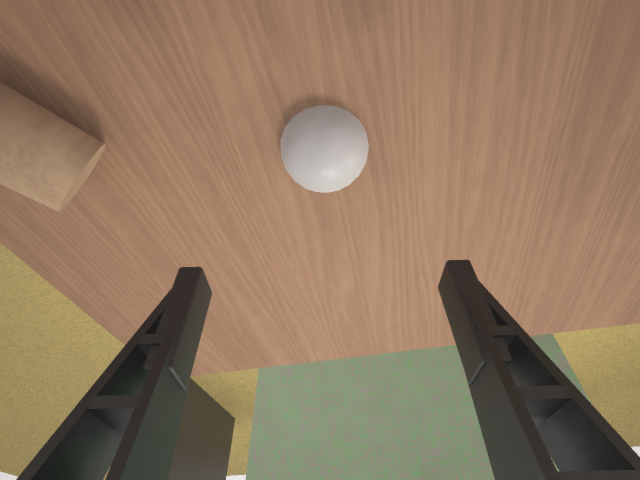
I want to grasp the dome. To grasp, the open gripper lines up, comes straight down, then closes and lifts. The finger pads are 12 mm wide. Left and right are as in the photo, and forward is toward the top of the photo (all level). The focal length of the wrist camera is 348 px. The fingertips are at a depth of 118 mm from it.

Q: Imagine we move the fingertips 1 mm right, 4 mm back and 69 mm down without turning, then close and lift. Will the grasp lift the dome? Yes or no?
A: No

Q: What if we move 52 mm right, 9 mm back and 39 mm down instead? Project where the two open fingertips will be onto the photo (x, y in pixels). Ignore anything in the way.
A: (350, 223) and (531, 218)

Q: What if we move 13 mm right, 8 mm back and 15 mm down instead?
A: (255, 263) and (459, 257)
